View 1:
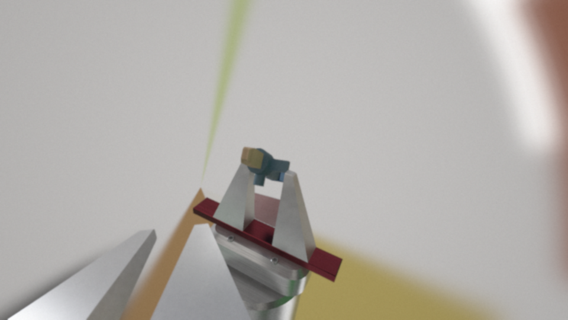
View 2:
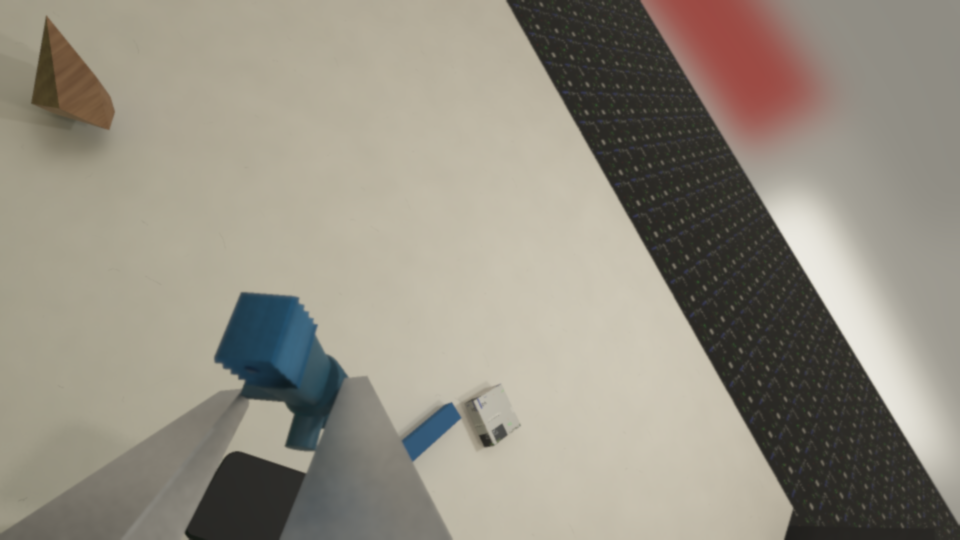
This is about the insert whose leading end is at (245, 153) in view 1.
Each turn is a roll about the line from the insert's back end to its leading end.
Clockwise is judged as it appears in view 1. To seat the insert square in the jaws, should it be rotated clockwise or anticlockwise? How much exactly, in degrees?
clockwise, 11°
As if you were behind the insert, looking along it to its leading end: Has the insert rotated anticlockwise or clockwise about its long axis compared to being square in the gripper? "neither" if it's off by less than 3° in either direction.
clockwise
